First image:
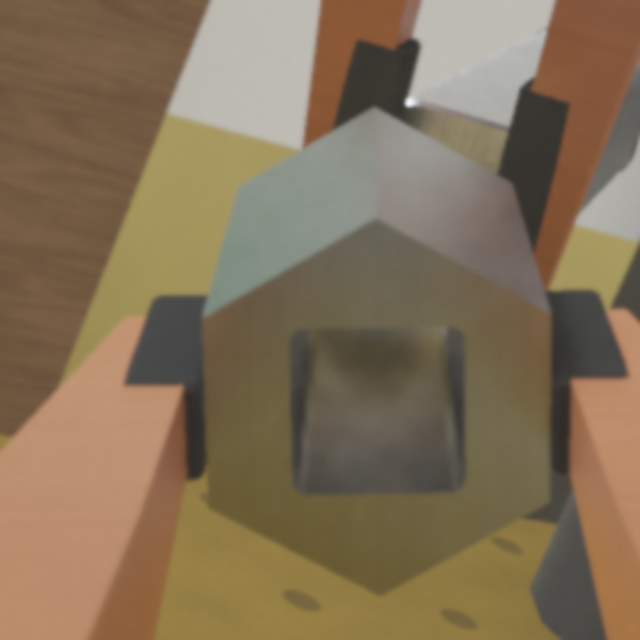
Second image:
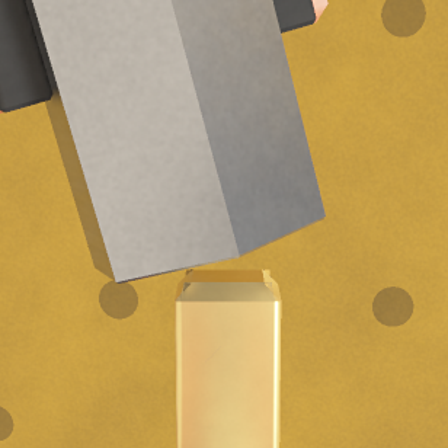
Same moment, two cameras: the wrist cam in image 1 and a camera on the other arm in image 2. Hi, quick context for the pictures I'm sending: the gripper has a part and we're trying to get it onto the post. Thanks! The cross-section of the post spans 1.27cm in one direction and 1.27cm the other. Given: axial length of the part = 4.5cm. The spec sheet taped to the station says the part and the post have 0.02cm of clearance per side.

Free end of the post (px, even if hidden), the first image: (358, 265)
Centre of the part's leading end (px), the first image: (376, 260)
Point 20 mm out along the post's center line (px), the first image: (299, 308)
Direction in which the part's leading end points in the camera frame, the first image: [-0.04, -0.24, 0.97]
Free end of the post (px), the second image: (227, 275)
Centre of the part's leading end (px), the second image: (207, 245)
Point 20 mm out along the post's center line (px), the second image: (227, 107)
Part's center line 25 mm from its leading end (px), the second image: (150, 35)
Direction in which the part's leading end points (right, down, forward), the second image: [0.26, 0.92, 0.30]
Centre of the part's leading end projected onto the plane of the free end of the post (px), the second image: (207, 278)
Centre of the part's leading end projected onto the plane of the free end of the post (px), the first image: (386, 252)

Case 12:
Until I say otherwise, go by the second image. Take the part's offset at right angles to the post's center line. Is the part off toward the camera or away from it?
toward

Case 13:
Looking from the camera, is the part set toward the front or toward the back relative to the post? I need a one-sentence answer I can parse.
It is set toward the front.

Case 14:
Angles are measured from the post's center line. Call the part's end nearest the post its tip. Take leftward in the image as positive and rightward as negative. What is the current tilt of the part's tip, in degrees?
-15°

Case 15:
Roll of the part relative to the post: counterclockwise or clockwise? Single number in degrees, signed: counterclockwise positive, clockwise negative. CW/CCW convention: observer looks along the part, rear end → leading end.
+15

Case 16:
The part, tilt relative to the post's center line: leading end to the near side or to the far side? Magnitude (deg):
Far side, 1°

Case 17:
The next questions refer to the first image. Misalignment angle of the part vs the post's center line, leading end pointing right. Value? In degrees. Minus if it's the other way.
-15

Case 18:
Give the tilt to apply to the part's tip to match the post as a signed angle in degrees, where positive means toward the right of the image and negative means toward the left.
+15°
